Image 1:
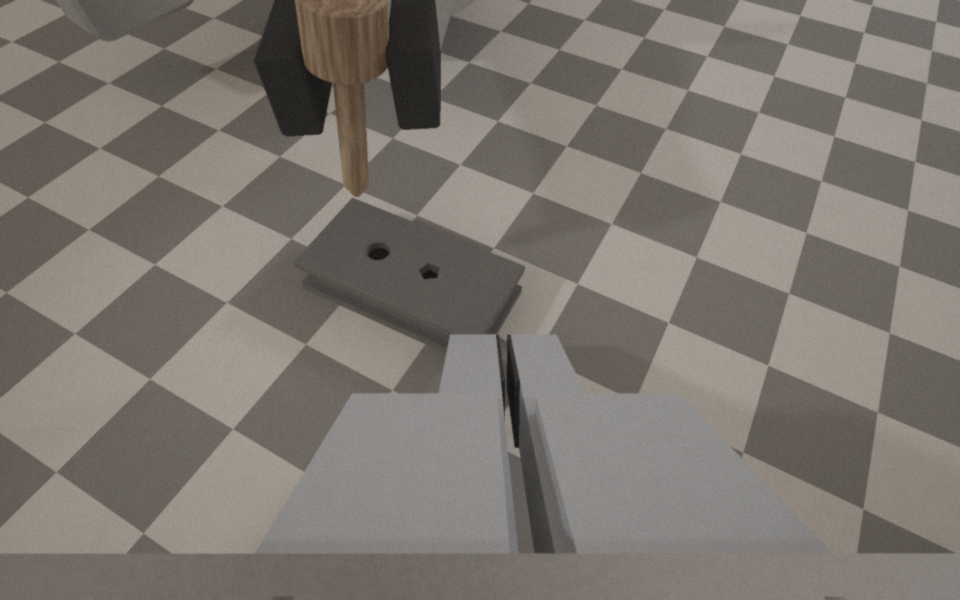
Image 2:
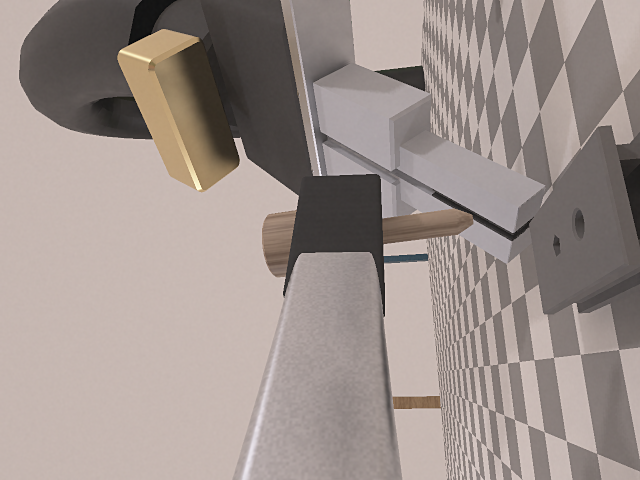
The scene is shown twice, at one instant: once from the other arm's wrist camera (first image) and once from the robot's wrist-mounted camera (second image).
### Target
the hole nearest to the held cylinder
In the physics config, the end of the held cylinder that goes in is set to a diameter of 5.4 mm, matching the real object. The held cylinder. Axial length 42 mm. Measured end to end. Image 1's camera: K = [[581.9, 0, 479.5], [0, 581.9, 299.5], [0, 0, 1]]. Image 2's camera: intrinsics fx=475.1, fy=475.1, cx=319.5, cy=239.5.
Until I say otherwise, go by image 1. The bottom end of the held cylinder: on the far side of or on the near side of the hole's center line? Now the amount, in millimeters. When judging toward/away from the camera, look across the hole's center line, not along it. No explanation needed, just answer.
Near side, 1 mm

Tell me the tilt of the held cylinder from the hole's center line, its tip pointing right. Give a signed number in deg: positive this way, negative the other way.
-5

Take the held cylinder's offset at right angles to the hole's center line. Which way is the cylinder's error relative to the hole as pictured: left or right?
Left

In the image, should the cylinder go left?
No
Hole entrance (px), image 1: [378, 250]
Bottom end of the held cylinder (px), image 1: [357, 193]
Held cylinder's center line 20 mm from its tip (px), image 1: [350, 113]
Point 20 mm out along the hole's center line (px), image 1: [367, 187]
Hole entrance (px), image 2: [577, 224]
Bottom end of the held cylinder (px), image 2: [472, 219]
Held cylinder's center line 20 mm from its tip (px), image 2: [373, 232]
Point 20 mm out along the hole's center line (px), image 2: [471, 231]
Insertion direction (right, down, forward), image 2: [0.98, -0.07, -0.16]
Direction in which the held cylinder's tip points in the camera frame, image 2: [0.97, -0.13, -0.22]
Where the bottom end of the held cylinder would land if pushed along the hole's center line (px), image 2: [577, 211]
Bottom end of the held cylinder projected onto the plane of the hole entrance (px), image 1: [368, 254]
